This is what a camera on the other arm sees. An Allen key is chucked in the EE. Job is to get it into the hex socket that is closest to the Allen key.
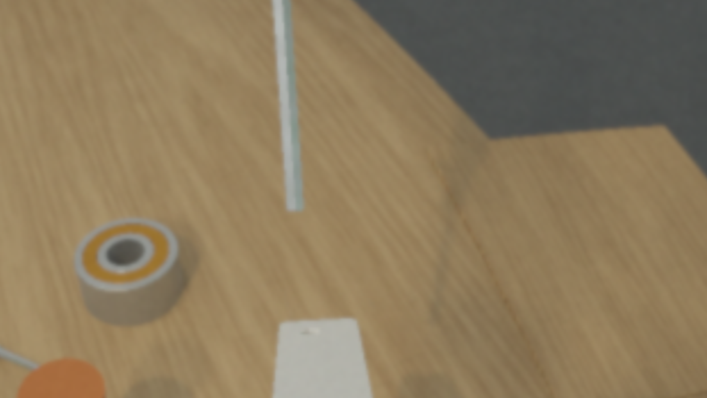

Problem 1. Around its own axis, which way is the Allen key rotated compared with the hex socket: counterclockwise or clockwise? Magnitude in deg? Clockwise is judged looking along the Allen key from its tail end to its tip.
Unclear from this view: somewhere between 22° clockwise and 35° counterclockwise. I'd look again from closer, or from another side.
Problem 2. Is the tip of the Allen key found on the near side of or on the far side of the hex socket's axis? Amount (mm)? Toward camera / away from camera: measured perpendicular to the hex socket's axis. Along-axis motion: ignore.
near side, 3.7 mm
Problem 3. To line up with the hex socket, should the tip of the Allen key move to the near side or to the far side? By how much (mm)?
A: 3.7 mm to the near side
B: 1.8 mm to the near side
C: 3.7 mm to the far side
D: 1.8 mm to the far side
C
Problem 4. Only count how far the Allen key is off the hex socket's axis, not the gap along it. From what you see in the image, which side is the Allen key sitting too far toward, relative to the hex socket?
The left
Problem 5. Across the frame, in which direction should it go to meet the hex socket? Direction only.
right
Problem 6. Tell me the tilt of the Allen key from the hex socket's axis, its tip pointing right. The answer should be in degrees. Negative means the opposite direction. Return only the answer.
0
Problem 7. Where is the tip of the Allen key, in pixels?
[295, 210]
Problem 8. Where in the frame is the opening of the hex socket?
[309, 331]
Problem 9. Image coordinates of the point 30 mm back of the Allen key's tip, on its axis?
[285, 55]
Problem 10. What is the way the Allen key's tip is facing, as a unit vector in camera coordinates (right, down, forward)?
[0.06, 0.93, 0.36]
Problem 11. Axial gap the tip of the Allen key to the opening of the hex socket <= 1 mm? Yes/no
no
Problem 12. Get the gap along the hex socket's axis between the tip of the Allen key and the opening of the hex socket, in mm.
25.6 mm
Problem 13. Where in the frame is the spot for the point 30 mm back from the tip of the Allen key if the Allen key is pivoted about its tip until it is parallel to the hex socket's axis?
[285, 55]
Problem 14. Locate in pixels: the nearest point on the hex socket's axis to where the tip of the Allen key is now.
[301, 207]
